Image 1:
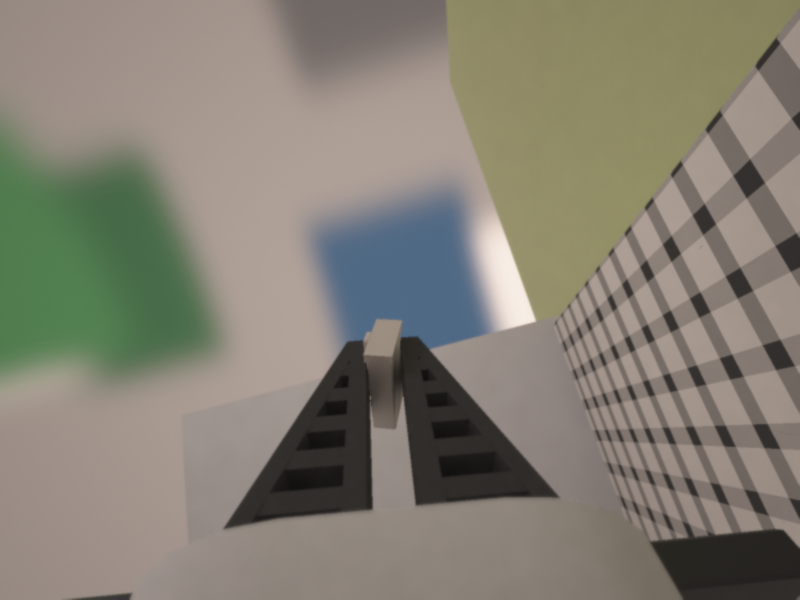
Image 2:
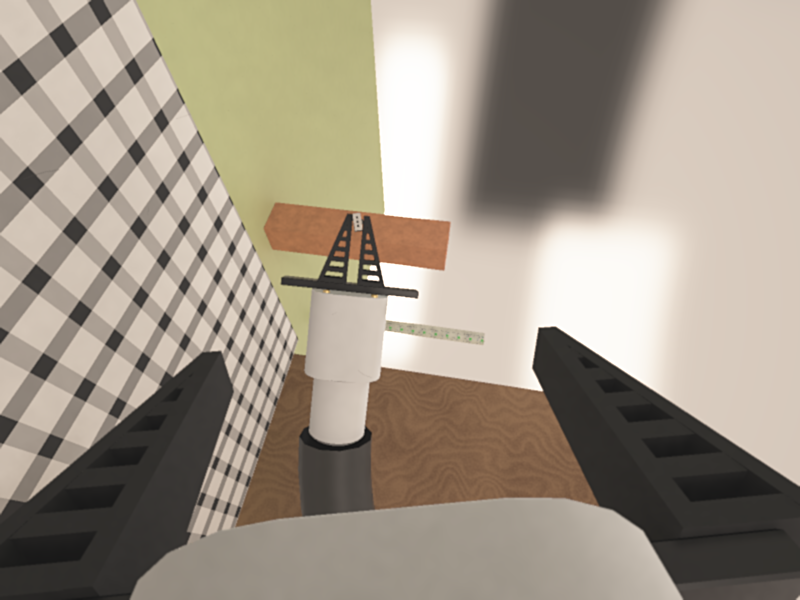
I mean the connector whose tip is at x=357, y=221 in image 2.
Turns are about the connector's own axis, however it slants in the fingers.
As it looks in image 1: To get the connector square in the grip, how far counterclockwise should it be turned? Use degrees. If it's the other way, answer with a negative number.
13
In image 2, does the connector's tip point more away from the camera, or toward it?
Toward
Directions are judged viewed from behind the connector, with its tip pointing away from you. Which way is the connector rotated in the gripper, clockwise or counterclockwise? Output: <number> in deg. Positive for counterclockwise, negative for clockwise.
-13
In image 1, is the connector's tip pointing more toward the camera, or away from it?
Away
